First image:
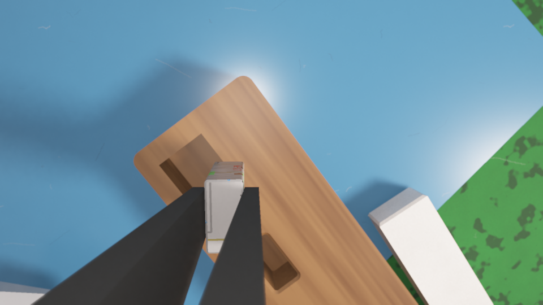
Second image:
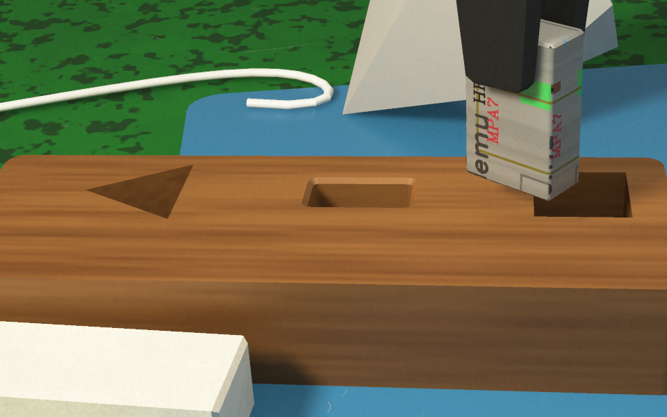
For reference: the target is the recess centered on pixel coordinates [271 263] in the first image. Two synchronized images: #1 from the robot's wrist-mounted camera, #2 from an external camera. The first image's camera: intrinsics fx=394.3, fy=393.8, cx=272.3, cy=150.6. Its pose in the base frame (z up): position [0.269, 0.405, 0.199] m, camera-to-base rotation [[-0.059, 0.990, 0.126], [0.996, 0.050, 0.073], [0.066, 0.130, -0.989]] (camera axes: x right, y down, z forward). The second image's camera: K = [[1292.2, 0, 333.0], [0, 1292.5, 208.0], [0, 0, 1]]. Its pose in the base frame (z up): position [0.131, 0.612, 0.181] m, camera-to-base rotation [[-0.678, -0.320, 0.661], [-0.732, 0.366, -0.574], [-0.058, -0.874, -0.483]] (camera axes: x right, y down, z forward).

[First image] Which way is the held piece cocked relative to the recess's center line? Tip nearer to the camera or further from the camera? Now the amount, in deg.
0 deg
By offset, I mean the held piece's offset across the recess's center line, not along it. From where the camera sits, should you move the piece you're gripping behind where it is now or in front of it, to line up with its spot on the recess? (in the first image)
Behind
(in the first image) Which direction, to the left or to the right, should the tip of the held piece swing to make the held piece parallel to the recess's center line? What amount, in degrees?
0 deg
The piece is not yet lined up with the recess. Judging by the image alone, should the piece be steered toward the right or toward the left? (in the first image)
Toward the right
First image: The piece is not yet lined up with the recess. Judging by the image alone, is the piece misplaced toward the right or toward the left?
Toward the left
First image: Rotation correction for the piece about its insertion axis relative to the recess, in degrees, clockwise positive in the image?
-37
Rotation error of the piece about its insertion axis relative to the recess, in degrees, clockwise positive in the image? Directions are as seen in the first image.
+37
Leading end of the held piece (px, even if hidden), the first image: (229, 190)
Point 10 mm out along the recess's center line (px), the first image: (272, 273)
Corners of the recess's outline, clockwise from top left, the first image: (242, 251), (266, 233), (299, 276), (276, 293)
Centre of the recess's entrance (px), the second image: (360, 192)
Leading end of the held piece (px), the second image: (521, 178)
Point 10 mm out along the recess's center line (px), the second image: (358, 156)
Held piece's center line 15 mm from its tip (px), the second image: (522, 121)
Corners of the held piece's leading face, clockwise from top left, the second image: (468, 173), (496, 156), (576, 183), (548, 201)
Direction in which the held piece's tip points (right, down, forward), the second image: [0.06, 0.87, 0.48]
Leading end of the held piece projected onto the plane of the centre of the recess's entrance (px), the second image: (521, 207)
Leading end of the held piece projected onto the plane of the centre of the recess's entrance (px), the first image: (230, 186)
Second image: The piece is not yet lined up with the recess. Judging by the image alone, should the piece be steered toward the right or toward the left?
Toward the left
